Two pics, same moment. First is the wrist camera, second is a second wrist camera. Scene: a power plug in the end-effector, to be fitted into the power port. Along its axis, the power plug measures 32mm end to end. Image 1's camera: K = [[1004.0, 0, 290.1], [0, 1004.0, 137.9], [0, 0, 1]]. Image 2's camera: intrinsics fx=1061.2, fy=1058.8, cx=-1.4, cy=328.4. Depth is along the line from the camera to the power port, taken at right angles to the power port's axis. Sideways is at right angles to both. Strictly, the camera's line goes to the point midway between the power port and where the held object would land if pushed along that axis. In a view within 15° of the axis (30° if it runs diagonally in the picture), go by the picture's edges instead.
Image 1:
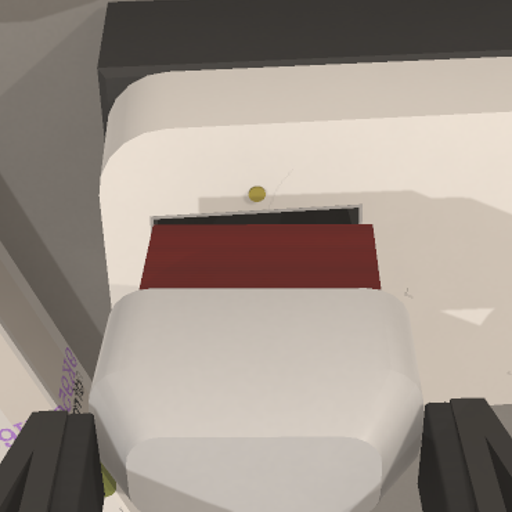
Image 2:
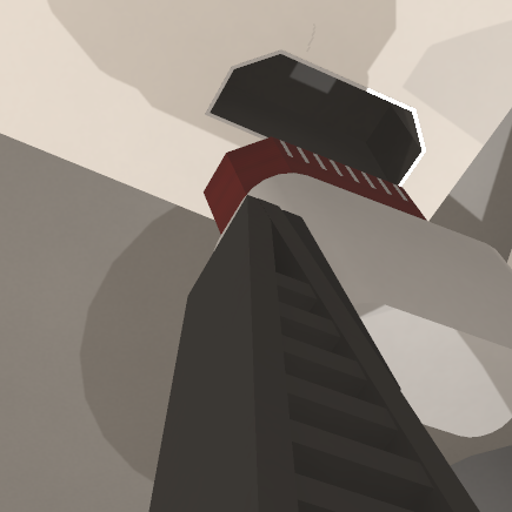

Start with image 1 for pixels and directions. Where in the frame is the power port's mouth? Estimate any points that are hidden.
(258, 245)

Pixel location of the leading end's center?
(263, 255)

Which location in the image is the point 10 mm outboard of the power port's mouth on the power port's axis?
(264, 295)

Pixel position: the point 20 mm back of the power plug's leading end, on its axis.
(258, 380)

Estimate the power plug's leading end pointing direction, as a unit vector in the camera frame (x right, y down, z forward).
[0.00, -0.48, 0.88]

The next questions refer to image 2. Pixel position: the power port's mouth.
(324, 118)

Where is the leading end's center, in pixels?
(316, 193)

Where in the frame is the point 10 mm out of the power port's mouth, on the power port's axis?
(343, 154)

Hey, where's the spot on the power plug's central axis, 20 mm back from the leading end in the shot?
(377, 295)

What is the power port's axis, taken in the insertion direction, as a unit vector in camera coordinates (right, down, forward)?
[0.05, -0.55, 0.83]

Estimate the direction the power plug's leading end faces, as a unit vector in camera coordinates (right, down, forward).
[-0.04, -0.58, 0.81]

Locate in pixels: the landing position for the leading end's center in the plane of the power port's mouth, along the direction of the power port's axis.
(300, 157)

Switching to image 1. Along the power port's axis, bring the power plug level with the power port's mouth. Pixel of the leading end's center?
(257, 208)

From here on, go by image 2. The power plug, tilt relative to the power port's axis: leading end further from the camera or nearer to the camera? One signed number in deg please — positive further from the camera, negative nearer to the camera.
-5

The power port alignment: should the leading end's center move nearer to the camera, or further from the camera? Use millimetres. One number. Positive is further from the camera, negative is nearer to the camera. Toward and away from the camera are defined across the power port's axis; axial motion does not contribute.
-3.1

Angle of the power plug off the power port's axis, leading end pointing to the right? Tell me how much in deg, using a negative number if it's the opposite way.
-4

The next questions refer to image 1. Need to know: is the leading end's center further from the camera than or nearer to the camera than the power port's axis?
nearer

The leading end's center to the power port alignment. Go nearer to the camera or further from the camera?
further
